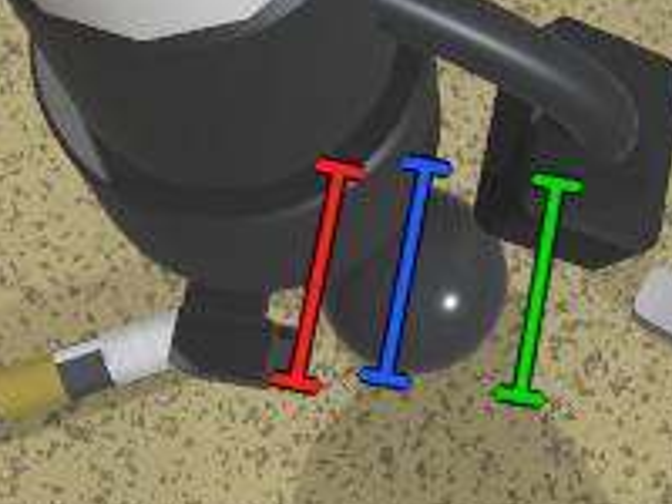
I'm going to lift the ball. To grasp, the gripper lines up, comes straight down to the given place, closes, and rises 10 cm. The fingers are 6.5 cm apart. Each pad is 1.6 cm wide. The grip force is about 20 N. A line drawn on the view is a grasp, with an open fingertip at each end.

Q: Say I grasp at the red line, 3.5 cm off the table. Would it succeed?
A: No
